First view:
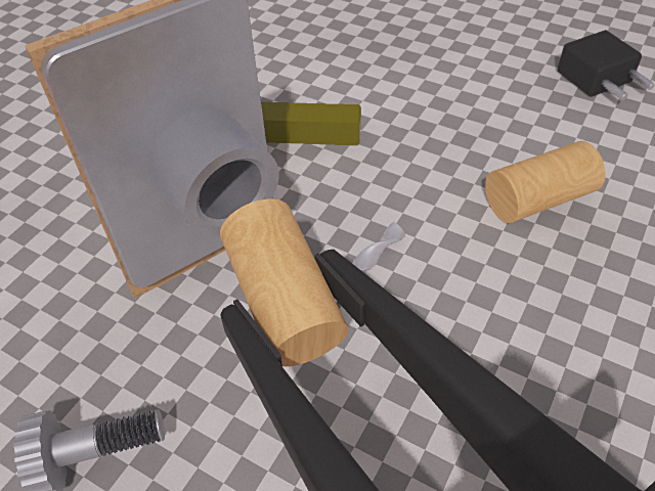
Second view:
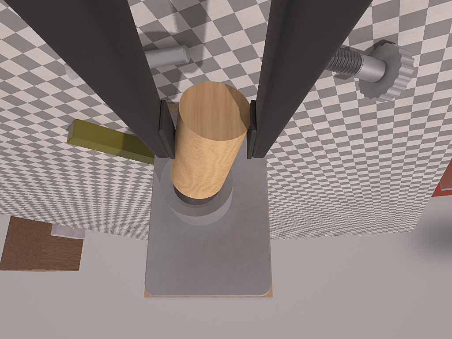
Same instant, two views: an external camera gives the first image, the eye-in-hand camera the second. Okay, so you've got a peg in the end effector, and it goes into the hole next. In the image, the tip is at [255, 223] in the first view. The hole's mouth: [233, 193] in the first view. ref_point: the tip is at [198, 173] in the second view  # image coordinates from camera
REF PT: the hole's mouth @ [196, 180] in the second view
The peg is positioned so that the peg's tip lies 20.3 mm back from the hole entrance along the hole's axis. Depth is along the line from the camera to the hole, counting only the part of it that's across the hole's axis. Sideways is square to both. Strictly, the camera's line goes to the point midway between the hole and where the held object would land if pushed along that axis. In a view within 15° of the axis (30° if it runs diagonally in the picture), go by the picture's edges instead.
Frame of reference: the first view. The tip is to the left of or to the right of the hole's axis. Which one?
Left
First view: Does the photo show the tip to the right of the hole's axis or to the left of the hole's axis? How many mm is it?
Left, 1.2 mm
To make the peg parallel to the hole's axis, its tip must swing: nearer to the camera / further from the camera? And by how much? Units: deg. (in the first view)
Further, 4 deg
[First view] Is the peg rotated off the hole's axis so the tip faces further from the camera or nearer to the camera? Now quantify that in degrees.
Nearer, 4 deg
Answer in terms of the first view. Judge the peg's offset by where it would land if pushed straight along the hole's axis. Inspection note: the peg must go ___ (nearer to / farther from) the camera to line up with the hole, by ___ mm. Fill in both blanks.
Farther from, 3.8 mm
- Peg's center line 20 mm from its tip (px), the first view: [277, 271]
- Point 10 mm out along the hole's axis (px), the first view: [247, 209]
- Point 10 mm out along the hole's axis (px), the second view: [195, 174]
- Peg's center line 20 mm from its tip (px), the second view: [204, 151]
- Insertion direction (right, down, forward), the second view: [0.00, 0.33, 0.94]
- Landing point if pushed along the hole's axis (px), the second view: [201, 186]
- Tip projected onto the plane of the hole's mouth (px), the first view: [226, 190]
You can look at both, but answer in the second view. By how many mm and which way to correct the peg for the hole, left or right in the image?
1.5 mm left
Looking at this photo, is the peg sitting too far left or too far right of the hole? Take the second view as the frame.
It's sitting too far right.
